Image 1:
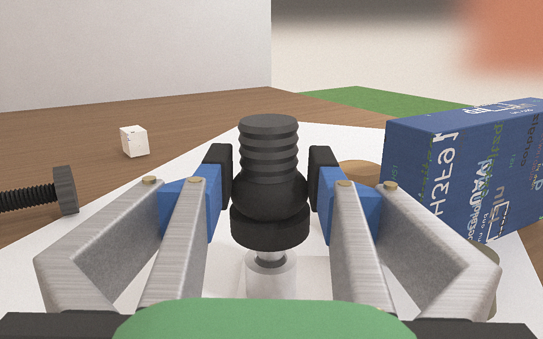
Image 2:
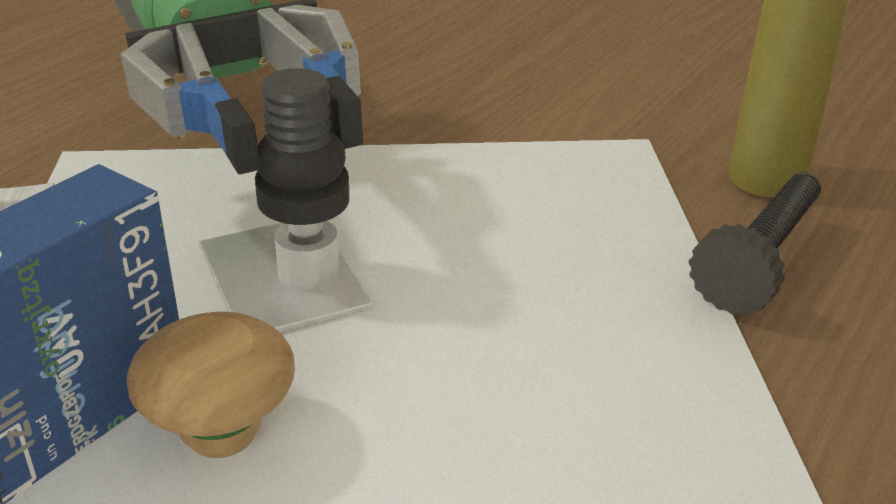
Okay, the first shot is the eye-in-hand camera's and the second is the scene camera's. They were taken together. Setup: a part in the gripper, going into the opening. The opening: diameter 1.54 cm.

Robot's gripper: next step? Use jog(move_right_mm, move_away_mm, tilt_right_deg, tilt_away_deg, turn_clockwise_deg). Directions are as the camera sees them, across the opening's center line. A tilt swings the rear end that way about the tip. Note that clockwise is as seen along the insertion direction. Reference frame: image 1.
jog(0.0, -0.1, 0, 0, 0)
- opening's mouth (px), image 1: [270, 257]
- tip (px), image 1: [270, 253]
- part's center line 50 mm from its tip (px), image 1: [268, 162]
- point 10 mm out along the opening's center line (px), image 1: [270, 241]
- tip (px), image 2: [305, 229]
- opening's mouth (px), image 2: [305, 234]
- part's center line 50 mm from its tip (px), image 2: [298, 125]
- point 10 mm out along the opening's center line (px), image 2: [304, 214]
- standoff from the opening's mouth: 2.3 mm
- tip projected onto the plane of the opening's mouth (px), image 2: [306, 234]
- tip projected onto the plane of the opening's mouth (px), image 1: [270, 257]
